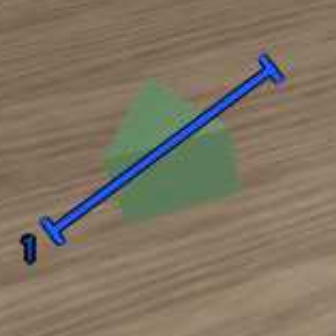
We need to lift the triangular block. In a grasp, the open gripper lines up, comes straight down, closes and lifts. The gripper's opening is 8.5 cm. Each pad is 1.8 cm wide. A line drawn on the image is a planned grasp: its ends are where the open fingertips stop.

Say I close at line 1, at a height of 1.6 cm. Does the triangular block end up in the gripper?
Yes.
